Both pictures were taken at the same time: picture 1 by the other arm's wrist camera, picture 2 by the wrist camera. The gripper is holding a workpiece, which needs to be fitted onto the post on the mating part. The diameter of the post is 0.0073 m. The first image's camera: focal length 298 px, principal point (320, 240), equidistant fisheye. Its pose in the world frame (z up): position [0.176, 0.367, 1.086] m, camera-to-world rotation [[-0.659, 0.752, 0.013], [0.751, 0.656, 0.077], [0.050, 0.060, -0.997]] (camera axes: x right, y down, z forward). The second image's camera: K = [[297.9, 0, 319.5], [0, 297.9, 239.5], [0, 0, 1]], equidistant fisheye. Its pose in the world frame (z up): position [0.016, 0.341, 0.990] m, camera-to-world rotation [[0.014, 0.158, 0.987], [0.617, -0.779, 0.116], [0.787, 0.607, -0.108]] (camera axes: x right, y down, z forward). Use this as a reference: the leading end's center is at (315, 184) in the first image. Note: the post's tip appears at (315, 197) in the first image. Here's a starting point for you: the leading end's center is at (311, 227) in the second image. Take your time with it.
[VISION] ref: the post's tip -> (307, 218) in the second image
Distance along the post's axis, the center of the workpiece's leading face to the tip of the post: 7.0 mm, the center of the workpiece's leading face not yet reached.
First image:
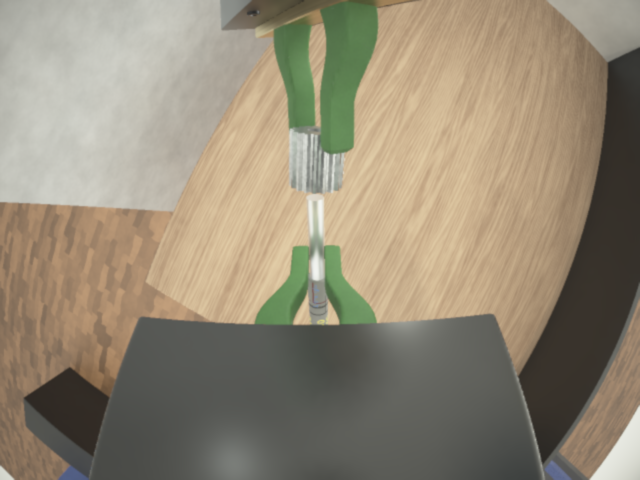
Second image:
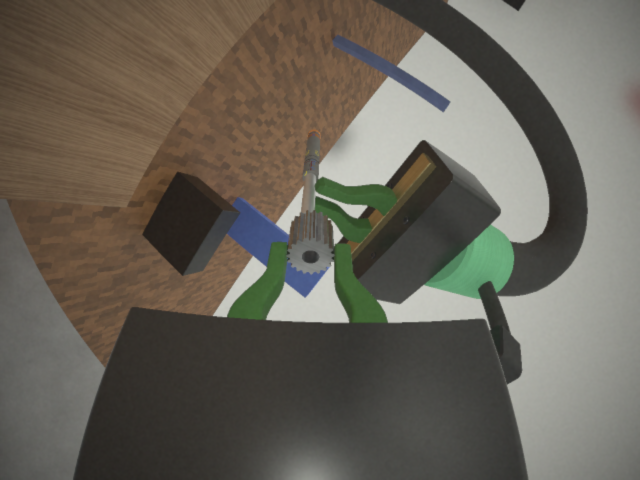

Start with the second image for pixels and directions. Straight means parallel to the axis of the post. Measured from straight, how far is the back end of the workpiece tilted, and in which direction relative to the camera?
4°, toward the camera
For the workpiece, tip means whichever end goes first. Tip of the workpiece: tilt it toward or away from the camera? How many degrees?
Toward, 4°
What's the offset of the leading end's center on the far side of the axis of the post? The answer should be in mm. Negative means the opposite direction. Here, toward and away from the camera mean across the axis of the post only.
1
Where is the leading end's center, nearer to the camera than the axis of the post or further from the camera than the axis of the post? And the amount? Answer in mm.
1 mm further
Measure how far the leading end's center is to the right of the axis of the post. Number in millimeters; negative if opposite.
3
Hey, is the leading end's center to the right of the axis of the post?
yes
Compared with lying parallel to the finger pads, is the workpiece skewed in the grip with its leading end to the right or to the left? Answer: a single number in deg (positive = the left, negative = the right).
1
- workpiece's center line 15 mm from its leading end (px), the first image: (317, 147)
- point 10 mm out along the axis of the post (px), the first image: (314, 174)
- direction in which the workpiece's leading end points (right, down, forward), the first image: [-0.04, 0.86, 0.51]
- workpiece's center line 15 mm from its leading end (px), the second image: (310, 246)
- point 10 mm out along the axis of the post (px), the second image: (306, 230)
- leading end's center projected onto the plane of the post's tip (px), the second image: (312, 219)
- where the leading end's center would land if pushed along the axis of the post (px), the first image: (316, 200)
